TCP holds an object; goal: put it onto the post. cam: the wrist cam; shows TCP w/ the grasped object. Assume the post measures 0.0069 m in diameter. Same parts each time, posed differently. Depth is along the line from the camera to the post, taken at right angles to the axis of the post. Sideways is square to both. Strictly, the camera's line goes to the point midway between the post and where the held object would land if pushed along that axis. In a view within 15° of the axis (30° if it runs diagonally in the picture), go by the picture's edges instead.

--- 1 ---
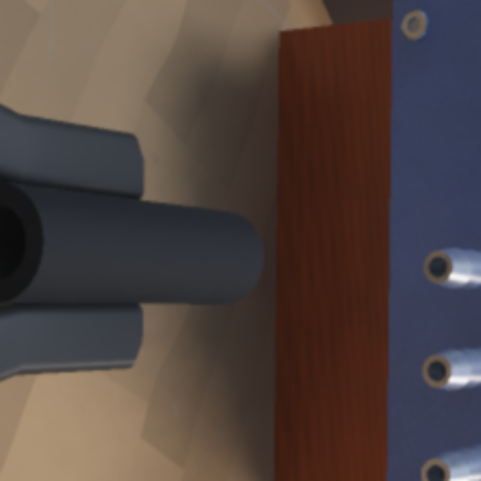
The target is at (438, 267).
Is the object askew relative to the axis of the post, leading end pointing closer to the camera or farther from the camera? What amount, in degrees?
farther, 3 degrees
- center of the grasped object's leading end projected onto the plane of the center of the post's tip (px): (429, 270)
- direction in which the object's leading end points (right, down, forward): [0.44, 0.01, 0.90]

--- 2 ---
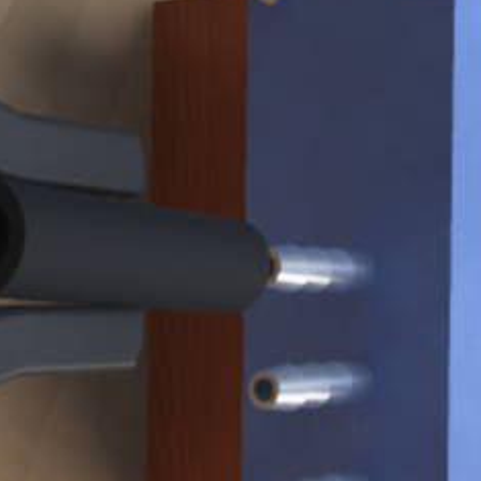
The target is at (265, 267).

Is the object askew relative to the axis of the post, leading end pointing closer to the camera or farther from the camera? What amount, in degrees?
0 degrees
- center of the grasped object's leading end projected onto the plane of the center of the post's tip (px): (312, 270)
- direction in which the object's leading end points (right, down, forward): [0.51, 0.05, 0.86]

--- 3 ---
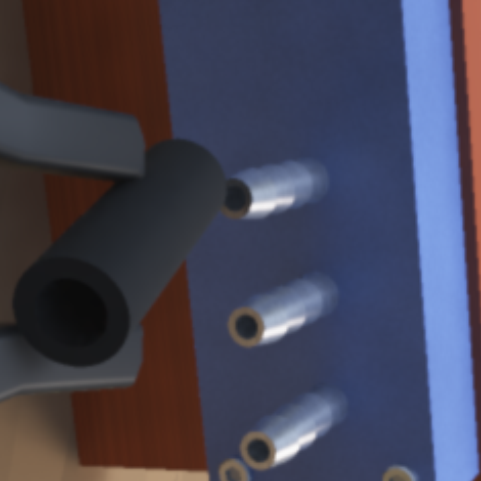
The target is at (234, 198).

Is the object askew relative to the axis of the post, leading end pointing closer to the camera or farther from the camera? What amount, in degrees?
farther, 10 degrees
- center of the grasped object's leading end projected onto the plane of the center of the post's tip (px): (209, 177)
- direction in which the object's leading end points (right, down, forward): [0.12, -0.41, 0.91]

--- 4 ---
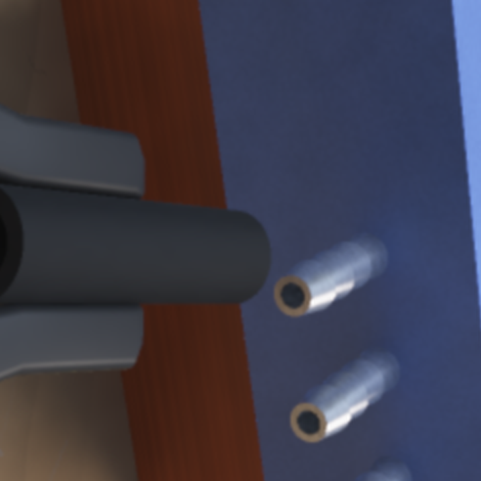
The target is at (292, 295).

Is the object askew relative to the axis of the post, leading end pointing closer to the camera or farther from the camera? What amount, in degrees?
closer, 2 degrees
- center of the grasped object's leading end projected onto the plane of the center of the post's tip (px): (254, 248)
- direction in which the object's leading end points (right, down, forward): [0.52, 0.01, 0.85]

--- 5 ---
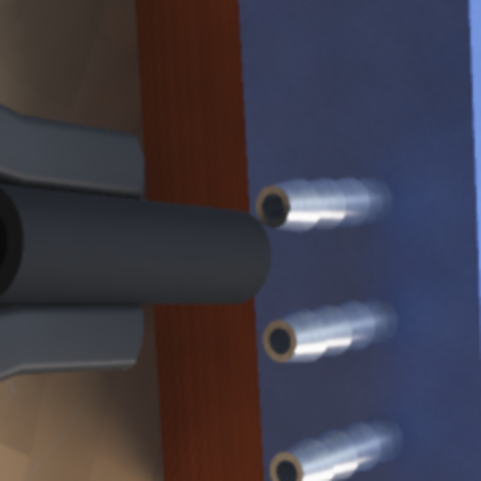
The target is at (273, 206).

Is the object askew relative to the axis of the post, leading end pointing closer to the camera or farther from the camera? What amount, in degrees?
farther, 1 degree
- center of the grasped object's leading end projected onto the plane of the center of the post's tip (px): (259, 254)
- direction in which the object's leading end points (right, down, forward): [0.52, 0.01, 0.85]
